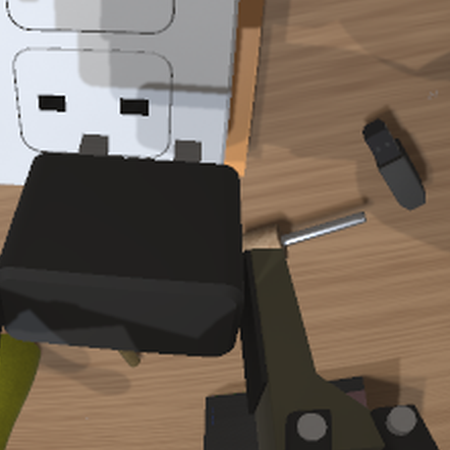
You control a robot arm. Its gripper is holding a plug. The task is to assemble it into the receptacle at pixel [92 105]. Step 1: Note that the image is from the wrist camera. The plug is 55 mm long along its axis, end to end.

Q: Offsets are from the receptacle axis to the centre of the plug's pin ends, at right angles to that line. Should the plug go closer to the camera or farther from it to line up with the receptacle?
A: Farther
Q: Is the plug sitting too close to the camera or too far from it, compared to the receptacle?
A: Too close
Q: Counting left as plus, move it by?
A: 13.9 mm
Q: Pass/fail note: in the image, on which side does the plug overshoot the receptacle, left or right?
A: Right
